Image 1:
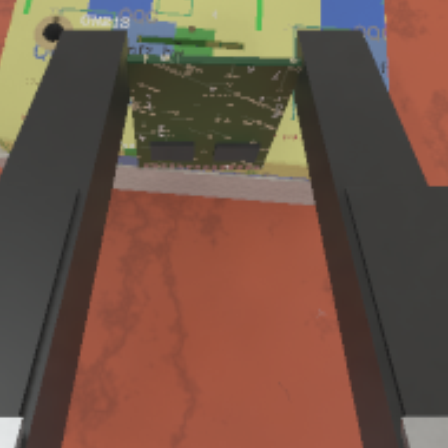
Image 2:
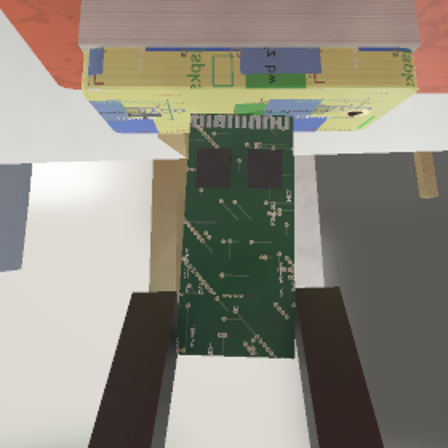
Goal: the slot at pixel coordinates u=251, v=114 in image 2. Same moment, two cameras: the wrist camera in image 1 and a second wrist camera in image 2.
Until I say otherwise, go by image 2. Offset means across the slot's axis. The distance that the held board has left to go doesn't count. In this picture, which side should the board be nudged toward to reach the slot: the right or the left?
It should be nudged toward the right.
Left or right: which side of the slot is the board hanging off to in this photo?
left
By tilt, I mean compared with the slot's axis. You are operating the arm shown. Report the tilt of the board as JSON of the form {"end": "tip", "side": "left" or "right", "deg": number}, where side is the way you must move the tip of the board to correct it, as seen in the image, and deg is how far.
{"end": "tip", "side": "left", "deg": 3}
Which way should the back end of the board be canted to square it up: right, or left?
It should be canted right.
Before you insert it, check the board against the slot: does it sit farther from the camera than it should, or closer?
Closer
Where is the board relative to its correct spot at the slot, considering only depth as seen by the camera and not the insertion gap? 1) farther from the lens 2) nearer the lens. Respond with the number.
2
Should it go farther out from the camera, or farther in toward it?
Farther out from the camera, 37.1 mm.
